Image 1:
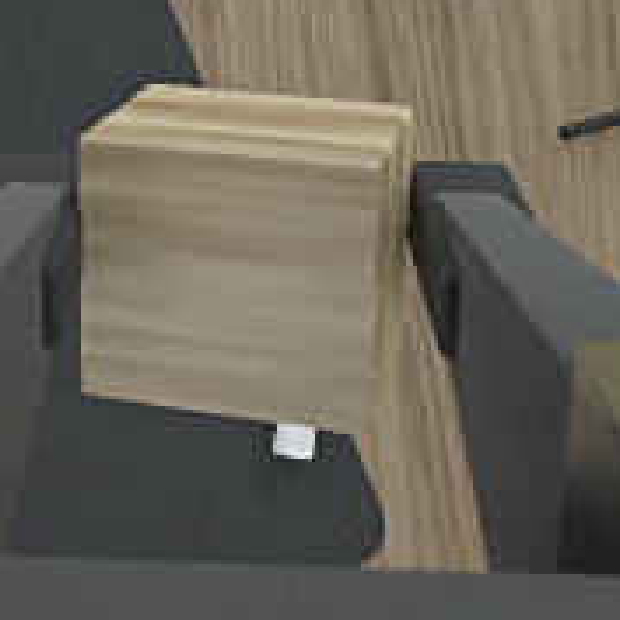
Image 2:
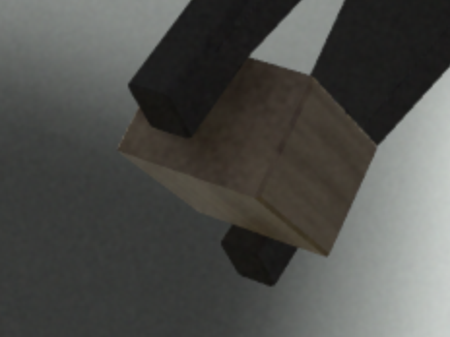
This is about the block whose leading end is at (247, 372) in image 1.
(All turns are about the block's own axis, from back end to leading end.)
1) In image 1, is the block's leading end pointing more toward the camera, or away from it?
Away

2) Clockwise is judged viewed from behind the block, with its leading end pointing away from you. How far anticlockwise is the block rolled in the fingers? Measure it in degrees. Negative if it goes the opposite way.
-14
